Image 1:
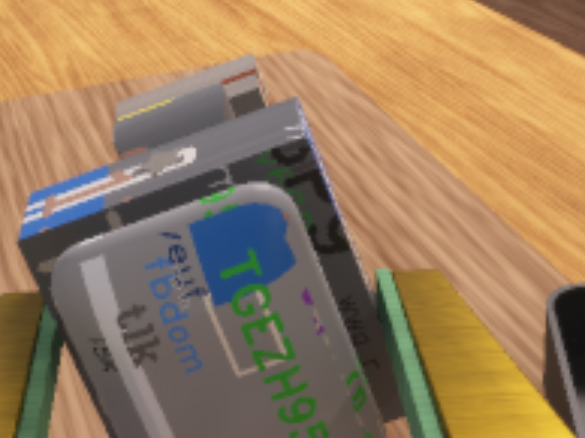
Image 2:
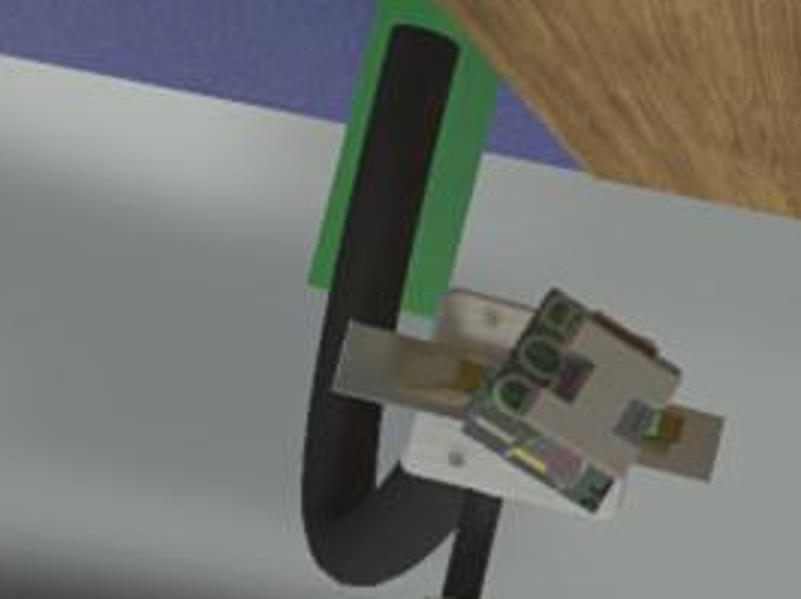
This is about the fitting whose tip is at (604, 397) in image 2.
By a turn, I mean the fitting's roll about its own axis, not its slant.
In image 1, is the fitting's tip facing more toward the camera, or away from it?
Away
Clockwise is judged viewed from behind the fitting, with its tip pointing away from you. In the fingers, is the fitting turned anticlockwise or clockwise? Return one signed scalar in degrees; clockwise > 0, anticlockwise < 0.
-18
